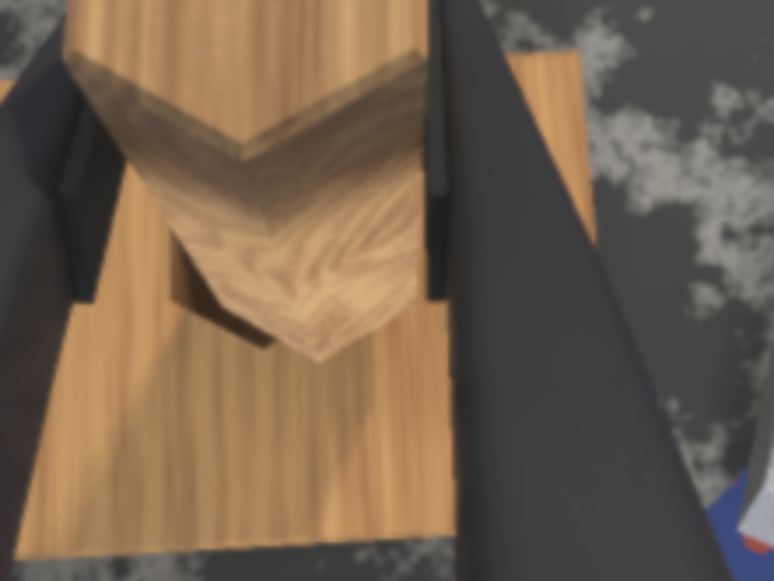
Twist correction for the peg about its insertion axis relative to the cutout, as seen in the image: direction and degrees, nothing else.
counterclockwise 3°

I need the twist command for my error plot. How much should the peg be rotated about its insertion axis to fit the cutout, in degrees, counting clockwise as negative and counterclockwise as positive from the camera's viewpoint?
3°

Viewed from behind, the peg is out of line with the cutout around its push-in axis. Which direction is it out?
Clockwise

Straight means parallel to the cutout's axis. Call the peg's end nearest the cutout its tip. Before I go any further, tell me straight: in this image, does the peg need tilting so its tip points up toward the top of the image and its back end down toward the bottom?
Yes

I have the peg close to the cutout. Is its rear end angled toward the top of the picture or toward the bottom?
Top

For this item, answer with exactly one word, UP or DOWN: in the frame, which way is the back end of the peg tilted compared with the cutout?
UP

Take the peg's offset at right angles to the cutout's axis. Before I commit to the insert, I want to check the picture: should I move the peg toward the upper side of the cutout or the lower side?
Move it toward the upper side in the picture.

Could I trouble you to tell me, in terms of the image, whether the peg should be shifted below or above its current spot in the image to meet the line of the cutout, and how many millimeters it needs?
Above, 3.5 mm

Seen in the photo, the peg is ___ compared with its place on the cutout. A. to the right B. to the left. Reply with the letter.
A

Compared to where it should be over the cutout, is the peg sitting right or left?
right

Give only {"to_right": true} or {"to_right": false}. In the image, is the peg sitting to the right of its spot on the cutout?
{"to_right": true}
